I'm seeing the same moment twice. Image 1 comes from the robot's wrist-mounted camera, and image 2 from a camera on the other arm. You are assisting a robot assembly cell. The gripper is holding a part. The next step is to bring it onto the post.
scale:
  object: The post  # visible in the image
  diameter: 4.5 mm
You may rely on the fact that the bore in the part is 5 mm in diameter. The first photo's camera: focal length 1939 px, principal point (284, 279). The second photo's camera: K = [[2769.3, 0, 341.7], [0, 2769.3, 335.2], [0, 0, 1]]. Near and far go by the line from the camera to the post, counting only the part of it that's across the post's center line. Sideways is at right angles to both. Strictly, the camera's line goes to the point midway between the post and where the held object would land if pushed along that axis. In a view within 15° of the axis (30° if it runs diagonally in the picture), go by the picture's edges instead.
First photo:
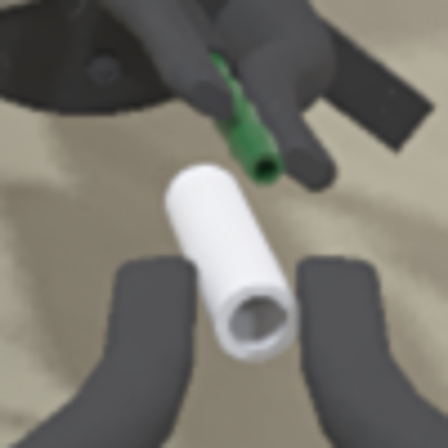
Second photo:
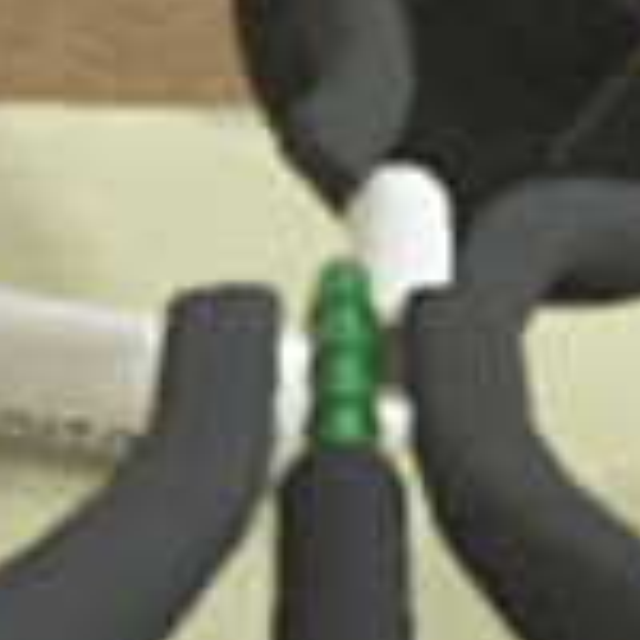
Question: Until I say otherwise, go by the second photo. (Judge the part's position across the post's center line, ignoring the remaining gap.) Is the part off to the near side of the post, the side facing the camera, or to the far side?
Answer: far

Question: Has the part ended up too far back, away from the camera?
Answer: Yes

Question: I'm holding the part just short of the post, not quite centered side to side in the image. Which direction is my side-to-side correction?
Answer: Leftward.

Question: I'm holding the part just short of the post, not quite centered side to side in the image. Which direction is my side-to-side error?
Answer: Rightward.

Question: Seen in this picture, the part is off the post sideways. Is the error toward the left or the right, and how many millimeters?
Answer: Toward the right, 3 mm
